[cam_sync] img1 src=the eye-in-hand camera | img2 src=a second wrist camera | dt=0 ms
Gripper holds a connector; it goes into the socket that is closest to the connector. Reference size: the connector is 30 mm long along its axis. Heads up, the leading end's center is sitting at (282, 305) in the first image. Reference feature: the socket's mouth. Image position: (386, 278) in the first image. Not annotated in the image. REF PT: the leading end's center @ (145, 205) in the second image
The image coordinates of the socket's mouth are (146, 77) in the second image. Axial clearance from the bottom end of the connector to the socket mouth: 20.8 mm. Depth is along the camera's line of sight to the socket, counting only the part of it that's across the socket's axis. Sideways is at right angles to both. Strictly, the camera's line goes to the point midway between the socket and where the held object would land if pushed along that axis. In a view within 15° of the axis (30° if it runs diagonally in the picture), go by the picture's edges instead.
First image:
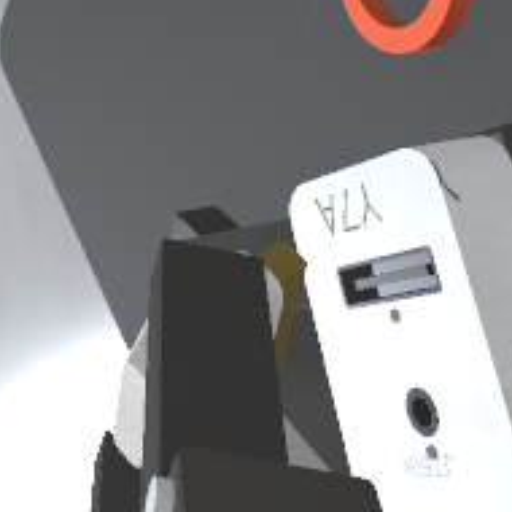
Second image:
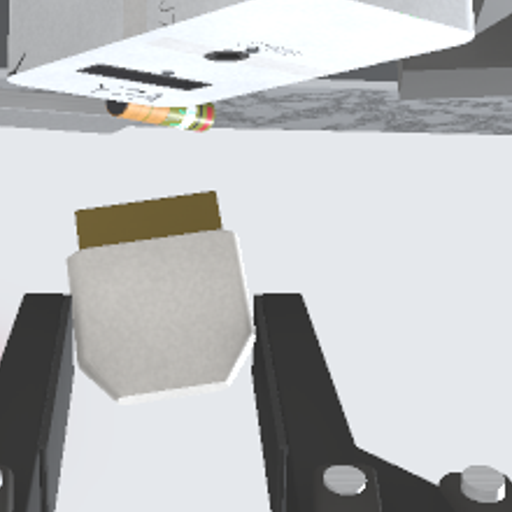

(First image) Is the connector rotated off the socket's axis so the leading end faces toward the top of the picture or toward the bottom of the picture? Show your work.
Leading end at (282, 305)
20 mm back along its center line: (185, 376)
If it were straight, that would be at (167, 333)
The difference has a component of 45.9 px toward the bottom of the picture
At about 7.94 px/mm, that's 45.9 / 7.94 = 5.8 mm
Its back end leans asin(5.8 / 20) = 17° that way, so its leading end points toward the top of the picture
Answer: up

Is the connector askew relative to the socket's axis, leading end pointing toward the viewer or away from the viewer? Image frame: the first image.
away

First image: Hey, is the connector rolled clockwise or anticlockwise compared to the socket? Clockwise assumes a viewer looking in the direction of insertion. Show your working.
Across its leading end, its midline runs from (269, 293) to (295, 316)
Matched to the socket, that would run from (274, 288) to (290, 321)
So it's rolled about 39° anticlockwise
Answer: anticlockwise
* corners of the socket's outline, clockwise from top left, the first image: (339, 271), (428, 250), (438, 287), (347, 305)
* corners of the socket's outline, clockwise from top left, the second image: (79, 70), (99, 64), (209, 84), (188, 89)
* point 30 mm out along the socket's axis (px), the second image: (145, 264)
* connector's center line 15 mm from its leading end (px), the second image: (159, 297)
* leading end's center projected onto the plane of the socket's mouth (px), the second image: (146, 77)
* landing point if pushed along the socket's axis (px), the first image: (386, 279)
